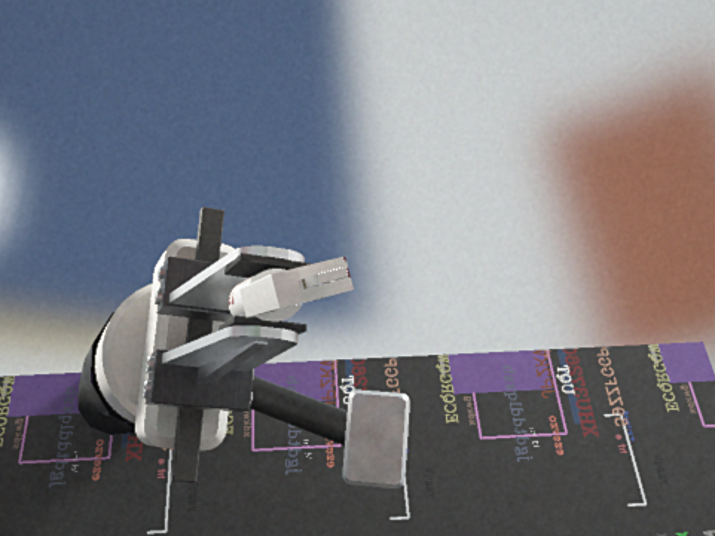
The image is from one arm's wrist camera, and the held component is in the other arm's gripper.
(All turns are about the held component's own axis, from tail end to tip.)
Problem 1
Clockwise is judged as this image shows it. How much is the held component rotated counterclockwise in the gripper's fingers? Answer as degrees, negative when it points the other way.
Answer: 21
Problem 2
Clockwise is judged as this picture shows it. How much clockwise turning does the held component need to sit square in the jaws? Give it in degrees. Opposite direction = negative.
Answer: 21
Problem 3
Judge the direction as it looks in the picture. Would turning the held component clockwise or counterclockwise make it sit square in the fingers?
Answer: Clockwise
